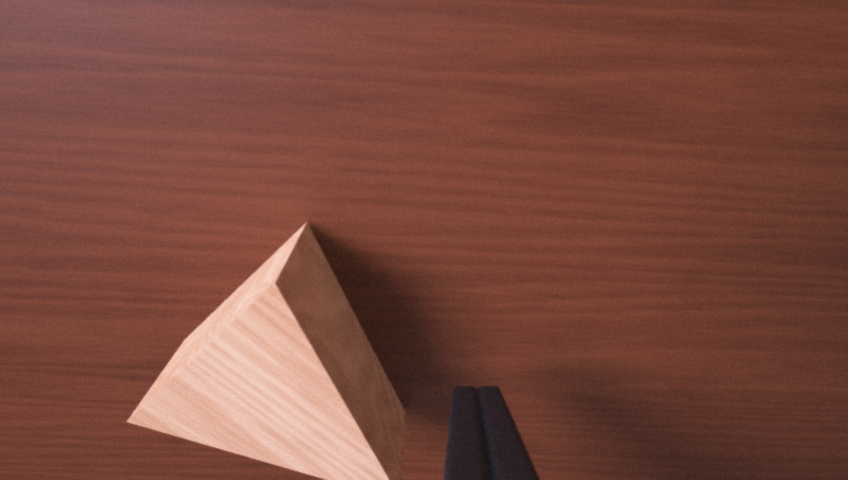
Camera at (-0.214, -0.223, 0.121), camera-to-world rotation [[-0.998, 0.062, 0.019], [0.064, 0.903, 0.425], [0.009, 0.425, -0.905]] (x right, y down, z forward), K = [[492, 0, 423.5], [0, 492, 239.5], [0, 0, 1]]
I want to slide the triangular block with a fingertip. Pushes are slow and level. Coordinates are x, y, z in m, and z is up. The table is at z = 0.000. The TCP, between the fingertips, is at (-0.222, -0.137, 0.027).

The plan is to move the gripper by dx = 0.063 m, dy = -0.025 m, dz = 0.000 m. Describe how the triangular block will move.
It slides, and turns counterclockwise by about 40° (seen from above).
